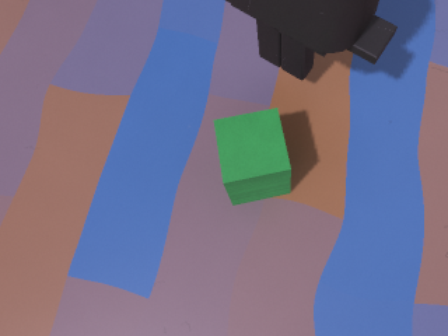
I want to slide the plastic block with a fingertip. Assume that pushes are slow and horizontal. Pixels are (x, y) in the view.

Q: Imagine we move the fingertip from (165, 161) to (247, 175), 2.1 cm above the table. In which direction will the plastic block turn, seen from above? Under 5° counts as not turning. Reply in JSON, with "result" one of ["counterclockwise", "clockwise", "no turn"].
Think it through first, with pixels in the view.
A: In the view, it goes mostly right.
The center of mass is at (254, 159).
The push's line passes below the center of mass.
Pushing right, below the center of mass, turns it counterclockwise.
Answer: {"result": "counterclockwise"}
